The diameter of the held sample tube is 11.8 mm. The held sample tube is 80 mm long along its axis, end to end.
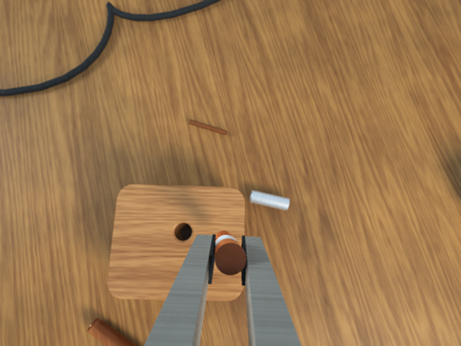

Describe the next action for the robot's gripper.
Swing the held sample tube's tail end 4.7° toward the top of the picture, pivoting on its tip. Shift the held sample tube 29 mm to the left and 5 mm toward the top of the picture. Then guide it straight in.
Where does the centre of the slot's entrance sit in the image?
[183, 231]
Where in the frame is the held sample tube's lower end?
[223, 239]
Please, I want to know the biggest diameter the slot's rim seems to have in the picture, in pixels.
19
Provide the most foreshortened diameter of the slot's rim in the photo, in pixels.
18
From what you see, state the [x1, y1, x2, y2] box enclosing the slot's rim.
[174, 222, 191, 240]
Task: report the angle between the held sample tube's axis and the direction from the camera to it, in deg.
5.4
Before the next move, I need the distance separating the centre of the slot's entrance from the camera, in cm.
20.8 cm
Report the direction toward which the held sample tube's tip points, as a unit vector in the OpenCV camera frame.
[-0.06, 0.14, 0.99]
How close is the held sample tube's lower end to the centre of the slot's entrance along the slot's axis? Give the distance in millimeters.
Can't tell exactly when looking along the axis: probably 12 to 33 mm. A look from the side would help.
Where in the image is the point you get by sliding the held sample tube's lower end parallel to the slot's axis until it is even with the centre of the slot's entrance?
[223, 239]
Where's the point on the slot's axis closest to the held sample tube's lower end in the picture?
[179, 231]
